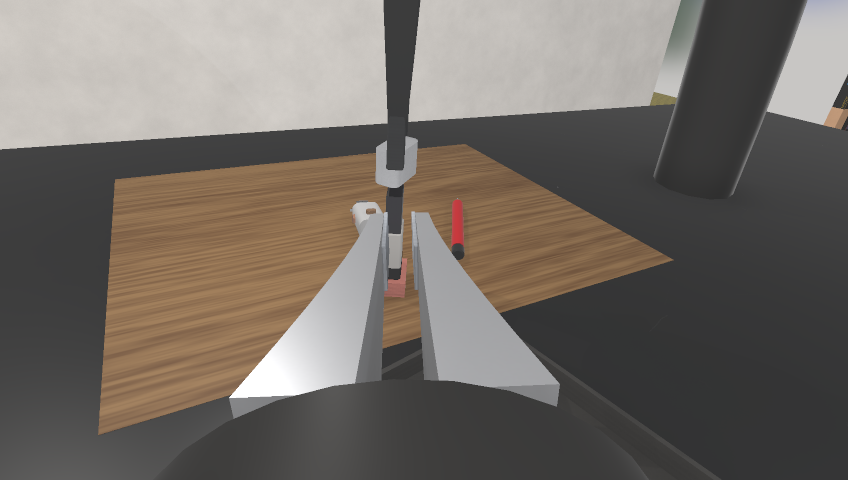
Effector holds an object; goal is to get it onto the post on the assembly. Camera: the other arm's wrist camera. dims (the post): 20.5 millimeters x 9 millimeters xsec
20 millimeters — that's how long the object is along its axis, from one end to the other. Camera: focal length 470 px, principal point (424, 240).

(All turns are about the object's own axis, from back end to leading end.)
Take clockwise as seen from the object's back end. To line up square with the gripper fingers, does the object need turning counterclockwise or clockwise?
Counterclockwise
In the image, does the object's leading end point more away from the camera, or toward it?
Away
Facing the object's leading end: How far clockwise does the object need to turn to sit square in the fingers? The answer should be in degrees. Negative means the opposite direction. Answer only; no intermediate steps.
26
